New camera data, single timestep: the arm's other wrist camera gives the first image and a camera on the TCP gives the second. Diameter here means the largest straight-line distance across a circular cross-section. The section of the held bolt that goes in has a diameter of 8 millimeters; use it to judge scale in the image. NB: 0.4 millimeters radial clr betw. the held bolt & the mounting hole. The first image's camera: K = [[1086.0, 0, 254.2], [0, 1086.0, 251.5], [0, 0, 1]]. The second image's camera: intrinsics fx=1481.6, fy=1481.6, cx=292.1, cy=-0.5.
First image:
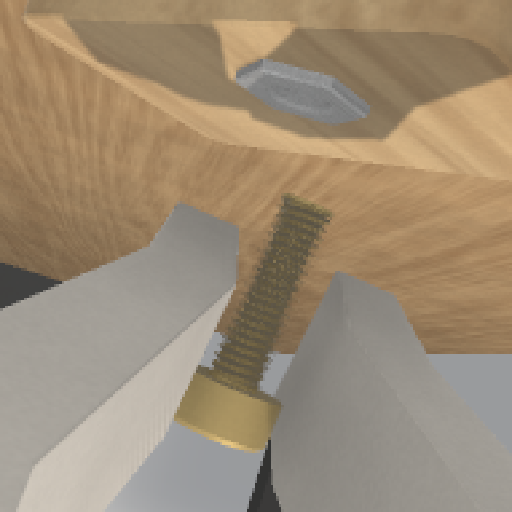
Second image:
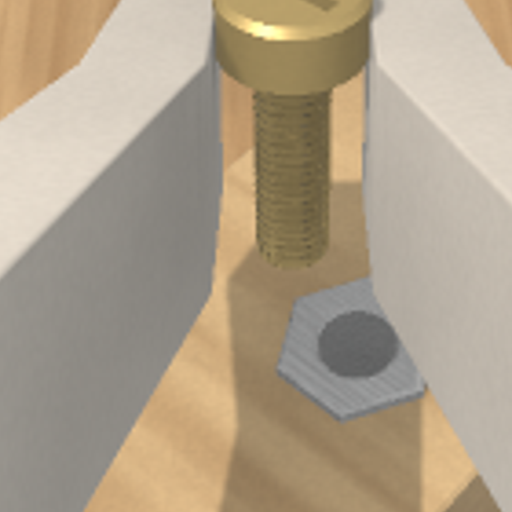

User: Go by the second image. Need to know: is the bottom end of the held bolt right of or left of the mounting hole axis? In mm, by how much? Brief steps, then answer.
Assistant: Tip at (292, 245), mounting hole at (356, 340)
Gap along the axis ≈ 12.0 mm
Pushed straight in, it lands at (300, 312)
Its miss has a component of 52.8 px left
Scale that way ≈ 8.93 px/mm
Offset = 52.8 / 8.93 = 5.9 mm
Answer: 5.9 mm left

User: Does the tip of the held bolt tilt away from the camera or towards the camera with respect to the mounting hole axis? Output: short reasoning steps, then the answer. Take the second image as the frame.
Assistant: If it were straight, the held bolt would be seen about 39° from end-on
It's seen about 46° from end-on
Its back end leans 46 - 39 = 7° away from the camera, so its tip points towards the camera
Answer: Towards

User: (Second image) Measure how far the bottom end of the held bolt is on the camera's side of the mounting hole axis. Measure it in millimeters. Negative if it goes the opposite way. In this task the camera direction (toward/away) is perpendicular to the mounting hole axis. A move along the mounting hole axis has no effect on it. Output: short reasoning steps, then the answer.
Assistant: The second image: tip at (292, 245), mounting hole at (356, 340)
The first image: tip at (309, 203), mounting hole at (299, 100)
Let g be the gap along the axis, d the offset away from the second image's camera, and s the offset to the right in the second image
s ≈ -5.9 mm
In the second image it looks 10.5 mm out along the axis: 0.57 g + 0.82 d + 0.03 s = 10.5
In the first image it looks 12.9 mm out along the axis: 0.96 g + 0.27 d - 0.02 s = 12.9
Solving: g = 12.0 mm, d = 4.7 mm
Answer: -4.7

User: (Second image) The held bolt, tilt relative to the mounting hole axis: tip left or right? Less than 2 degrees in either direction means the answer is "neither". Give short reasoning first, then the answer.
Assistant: Tip at (292, 245)
30 mm back along its center line: (292, 19)
If it were straight, that would be at (267, 45)
The difference has a component of 27.1 px right
At about 10.52 px/mm, that's 27.1 / 10.52 = 2.6 mm
Its back end leans asin(2.6 / 30) = 5° that way, so its tip points left
Answer: Left
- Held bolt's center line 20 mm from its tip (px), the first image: (251, 337)
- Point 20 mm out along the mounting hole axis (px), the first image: (254, 240)
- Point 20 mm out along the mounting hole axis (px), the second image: (347, 226)
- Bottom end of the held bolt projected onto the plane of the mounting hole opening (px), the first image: (334, 121)
